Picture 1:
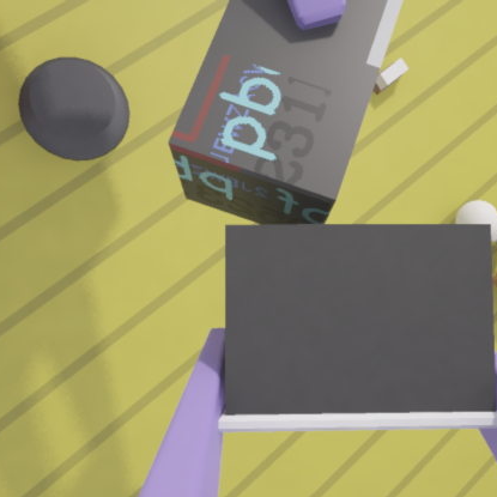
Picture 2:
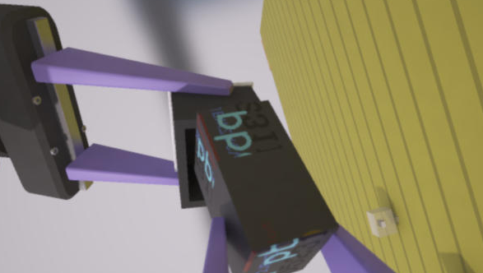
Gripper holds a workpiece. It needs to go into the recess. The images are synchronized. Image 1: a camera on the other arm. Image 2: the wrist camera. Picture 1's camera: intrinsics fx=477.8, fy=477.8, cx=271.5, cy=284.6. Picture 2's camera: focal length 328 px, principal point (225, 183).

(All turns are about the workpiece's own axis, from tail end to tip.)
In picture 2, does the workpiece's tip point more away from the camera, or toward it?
Away

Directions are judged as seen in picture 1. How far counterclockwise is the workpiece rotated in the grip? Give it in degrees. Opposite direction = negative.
6

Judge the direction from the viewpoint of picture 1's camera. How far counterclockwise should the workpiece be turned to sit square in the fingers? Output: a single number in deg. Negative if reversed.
-6
